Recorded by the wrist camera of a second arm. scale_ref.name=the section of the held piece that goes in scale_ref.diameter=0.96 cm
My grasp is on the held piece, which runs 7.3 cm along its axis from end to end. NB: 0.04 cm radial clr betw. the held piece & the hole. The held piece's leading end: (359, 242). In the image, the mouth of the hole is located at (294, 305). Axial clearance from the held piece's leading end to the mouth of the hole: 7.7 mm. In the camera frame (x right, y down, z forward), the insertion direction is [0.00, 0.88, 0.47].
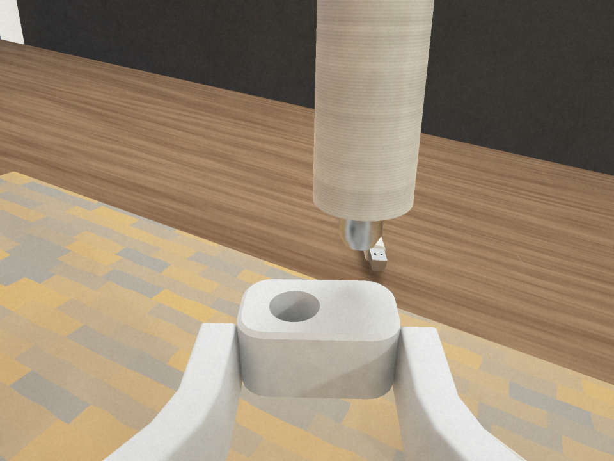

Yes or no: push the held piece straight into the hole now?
No. Move the held piece 0.0134 m to the left and 0.0130 m toward the viewer. Then guide it straight in.
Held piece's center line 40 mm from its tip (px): (371, 46)
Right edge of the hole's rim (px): (319, 306)
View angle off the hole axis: 53°
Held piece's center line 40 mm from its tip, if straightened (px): (371, 46)
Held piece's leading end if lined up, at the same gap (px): (294, 273)
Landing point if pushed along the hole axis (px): (357, 272)
